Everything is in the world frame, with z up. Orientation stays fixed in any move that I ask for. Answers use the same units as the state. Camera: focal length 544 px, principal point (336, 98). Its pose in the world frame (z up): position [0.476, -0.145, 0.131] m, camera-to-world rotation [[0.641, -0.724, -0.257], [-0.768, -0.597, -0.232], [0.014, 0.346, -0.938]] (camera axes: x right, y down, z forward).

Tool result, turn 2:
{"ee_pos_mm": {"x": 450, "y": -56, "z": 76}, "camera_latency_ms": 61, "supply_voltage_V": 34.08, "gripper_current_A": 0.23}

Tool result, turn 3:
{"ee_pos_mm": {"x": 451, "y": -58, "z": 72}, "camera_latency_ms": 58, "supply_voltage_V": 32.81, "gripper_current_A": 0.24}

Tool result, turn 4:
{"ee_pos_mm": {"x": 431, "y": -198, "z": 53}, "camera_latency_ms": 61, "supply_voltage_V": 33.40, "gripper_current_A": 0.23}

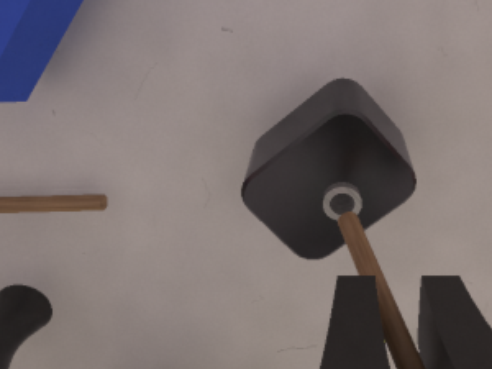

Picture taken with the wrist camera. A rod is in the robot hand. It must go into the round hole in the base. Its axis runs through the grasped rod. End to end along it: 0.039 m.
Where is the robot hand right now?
{"x": 431, "y": -198, "z": 53}
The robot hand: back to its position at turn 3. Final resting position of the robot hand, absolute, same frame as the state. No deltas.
{"x": 451, "y": -58, "z": 72}
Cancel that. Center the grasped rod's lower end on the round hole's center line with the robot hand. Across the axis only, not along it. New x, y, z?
{"x": 429, "y": -198, "z": 53}
